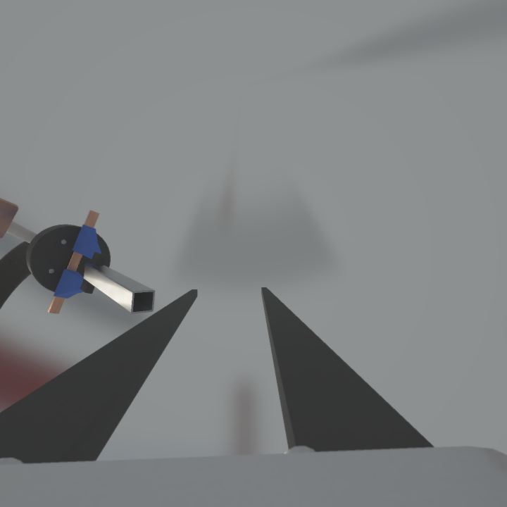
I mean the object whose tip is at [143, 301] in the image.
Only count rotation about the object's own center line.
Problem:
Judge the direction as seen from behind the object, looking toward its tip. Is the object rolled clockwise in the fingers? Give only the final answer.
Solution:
yes
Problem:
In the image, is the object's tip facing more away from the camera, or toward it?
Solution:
toward
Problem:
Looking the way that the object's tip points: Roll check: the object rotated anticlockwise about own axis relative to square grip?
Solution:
no
